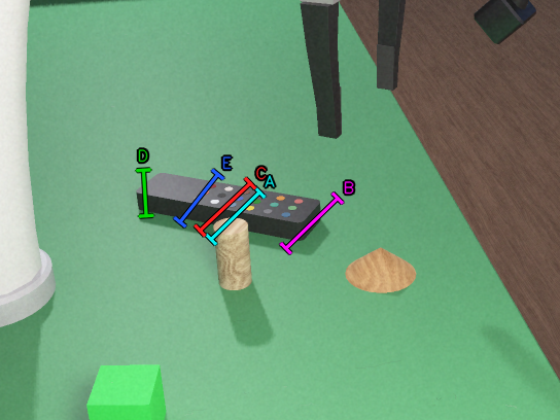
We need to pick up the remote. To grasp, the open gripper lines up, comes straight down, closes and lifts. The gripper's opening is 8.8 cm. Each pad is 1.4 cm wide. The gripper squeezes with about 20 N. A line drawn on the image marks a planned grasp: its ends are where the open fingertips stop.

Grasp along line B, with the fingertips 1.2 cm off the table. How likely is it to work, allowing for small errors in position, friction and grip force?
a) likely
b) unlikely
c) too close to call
b
